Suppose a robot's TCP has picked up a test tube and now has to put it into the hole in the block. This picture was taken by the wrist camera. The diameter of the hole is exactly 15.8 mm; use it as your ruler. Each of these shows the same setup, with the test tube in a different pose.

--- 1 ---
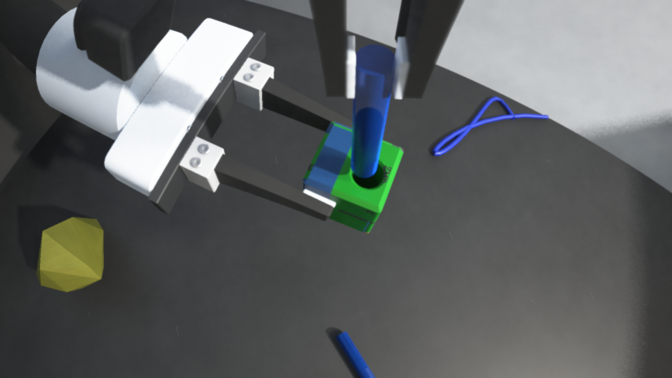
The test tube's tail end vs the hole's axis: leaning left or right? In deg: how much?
4° left
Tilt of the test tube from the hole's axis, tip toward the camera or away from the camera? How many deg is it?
2° away
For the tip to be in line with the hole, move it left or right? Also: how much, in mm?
2.9 mm right
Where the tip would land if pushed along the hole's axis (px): (362, 172)
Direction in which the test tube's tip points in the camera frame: [0.02, 0.36, 0.93]
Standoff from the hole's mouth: 6.7 mm

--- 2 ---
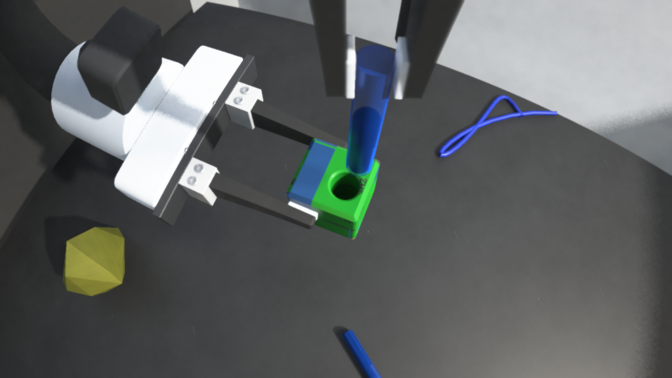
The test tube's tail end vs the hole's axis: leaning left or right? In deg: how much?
2° right
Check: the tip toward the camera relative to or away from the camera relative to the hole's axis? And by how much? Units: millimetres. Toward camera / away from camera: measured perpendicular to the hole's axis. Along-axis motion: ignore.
0.7 mm away
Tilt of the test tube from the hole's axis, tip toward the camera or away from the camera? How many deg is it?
1° away
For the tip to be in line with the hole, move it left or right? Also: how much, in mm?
6.3 mm left
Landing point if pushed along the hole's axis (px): (357, 184)
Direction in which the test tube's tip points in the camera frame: [-0.01, 0.35, 0.94]
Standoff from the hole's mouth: 24.4 mm

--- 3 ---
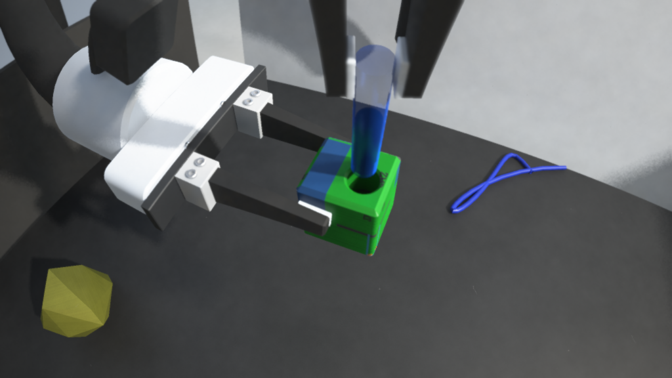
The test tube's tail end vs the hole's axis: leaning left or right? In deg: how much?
1° right
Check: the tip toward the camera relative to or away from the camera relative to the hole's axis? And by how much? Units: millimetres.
4.7 mm away
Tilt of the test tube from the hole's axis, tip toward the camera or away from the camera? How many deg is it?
15° away
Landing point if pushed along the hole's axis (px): (363, 171)
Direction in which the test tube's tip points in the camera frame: [0.02, 0.36, 0.93]
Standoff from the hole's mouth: 3.2 mm

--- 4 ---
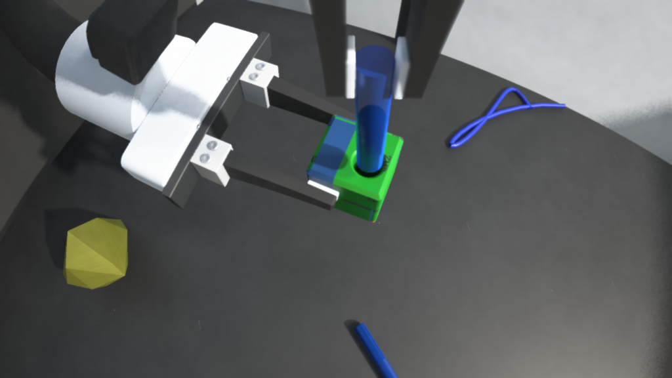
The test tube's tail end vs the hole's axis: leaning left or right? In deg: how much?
2° left
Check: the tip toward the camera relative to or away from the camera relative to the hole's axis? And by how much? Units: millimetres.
4.7 mm toward
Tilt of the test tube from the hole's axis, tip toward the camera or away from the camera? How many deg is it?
3° away
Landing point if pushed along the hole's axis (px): (368, 170)
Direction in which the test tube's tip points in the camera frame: [0.06, 0.32, 0.95]
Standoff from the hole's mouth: 11.0 mm

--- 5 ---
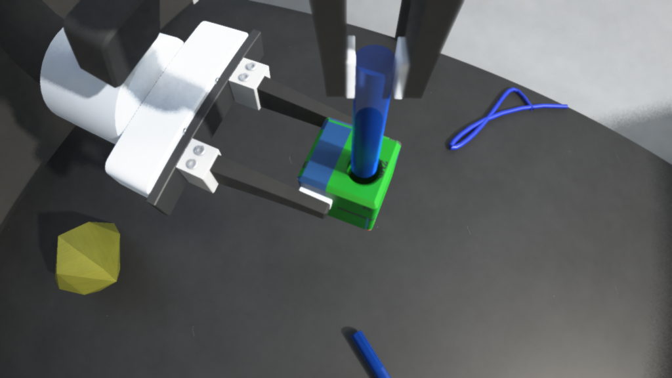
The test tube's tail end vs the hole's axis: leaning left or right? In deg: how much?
0°
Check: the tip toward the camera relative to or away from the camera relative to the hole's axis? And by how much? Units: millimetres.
0.0 mm
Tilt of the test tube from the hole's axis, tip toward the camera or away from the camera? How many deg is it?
0°
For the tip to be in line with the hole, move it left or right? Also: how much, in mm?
0.0 mm
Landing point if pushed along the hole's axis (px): (363, 168)
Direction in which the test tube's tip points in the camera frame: [0.02, 0.36, 0.93]
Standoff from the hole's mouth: 1.7 mm

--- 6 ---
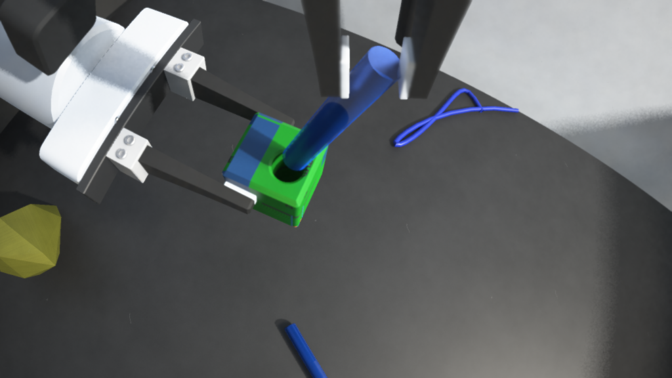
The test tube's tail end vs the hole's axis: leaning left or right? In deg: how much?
20° right
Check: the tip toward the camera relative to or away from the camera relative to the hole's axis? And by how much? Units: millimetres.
0.7 mm away
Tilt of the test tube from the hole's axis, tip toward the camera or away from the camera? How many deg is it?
0°
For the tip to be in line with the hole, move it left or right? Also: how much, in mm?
2.9 mm left
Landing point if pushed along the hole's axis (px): (294, 164)
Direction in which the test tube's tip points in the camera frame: [-0.44, 0.31, 0.84]
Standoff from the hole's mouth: 6.8 mm

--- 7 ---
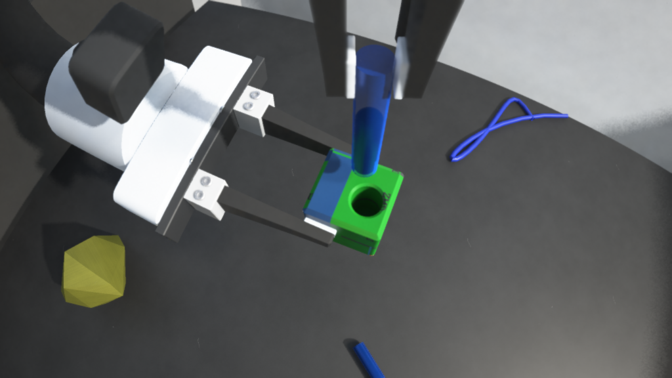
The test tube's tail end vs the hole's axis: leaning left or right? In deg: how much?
0°
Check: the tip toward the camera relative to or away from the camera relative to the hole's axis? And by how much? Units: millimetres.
12.3 mm away
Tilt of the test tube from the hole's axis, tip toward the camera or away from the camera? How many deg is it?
0°
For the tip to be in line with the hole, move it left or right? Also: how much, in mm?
3.6 mm right
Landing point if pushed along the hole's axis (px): (363, 176)
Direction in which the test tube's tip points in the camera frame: [0.02, 0.35, 0.93]
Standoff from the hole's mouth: 12.0 mm

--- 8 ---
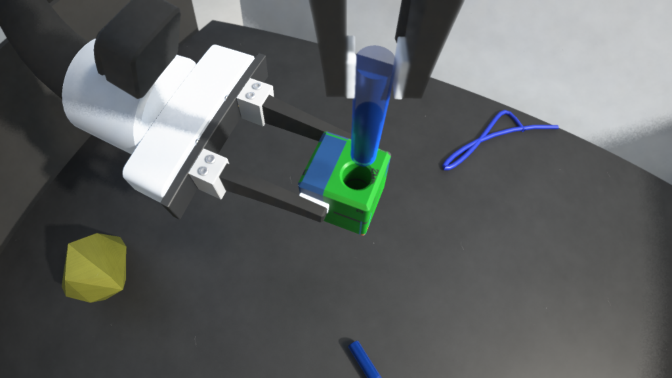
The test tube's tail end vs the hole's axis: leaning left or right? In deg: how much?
1° right
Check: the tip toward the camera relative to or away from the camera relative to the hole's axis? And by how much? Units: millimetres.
0.8 mm toward
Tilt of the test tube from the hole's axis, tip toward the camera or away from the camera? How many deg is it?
10° away
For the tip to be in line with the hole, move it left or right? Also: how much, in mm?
2.3 mm left
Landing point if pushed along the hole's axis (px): (361, 176)
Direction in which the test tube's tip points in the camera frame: [0.02, 0.27, 0.96]
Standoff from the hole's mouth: 22.7 mm
